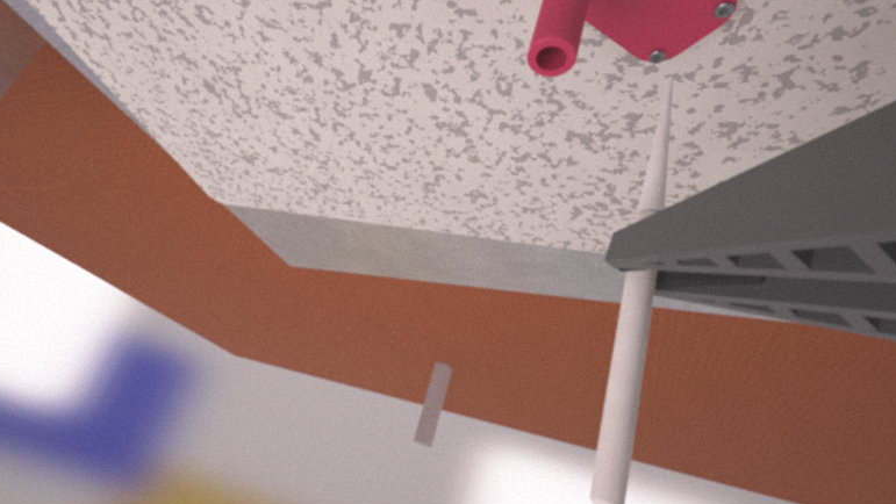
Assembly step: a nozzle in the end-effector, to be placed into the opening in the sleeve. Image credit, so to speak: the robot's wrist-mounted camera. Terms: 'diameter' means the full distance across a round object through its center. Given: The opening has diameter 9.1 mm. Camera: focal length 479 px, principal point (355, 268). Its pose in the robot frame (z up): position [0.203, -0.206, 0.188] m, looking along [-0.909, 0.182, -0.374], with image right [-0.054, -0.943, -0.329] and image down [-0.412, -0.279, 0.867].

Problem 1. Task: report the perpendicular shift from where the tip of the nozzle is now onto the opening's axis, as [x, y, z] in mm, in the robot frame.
[-4.4, 32.7, 0.0]
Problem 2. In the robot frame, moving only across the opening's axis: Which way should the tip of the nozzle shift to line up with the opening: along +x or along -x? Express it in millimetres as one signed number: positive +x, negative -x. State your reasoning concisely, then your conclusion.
Move right ≈ -32.7 mm, along [0.25, -0.97, 0.00]
Move to the far side ≈ -4.0 mm, along [-0.97, -0.25, 0.00]
x: -32.7 × 0.25 + -4.0 × -0.97 = -4.3 mm
So: -4.3
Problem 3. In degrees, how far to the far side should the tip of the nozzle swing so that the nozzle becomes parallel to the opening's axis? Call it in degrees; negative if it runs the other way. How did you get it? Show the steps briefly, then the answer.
Tip at (670, 78)
50 mm back along its center line: (649, 221)
If it were straight, that would be at (653, 224)
The difference has a component of 2.5 px to the near side
At about 2.43 px/mm, that's 2.5 / 2.43 = 1.0 mm
Its rear end leans asin(1.0 / 50) = 1° that way, so its tip points to the far side
So: -1
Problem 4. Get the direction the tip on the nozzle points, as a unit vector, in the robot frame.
[-0.01, -0.03, -1.00]
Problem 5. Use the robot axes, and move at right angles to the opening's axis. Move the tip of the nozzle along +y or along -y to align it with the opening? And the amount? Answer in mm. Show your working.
Move right ≈ -32.7 mm, along [0.25, -0.97, 0.00]
Move to the far side ≈ -4.0 mm, along [-0.97, -0.25, 0.00]
y: -32.7 × -0.97 + -4.0 × -0.25 = 32.7 mm
So: +y, 32.7 mm
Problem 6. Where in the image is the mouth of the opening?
(551, 58)
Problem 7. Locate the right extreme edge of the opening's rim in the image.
(567, 58)
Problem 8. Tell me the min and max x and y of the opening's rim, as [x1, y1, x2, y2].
[535, 46, 566, 70]
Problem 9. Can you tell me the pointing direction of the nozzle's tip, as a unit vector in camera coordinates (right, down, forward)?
[0.36, -0.85, 0.38]
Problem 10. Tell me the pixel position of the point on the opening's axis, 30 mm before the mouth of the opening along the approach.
(532, 133)
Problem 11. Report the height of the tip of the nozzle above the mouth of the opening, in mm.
3.6 mm
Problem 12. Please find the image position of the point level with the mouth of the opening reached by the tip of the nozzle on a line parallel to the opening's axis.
(671, 69)
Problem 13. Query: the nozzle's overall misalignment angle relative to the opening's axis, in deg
2 degrees
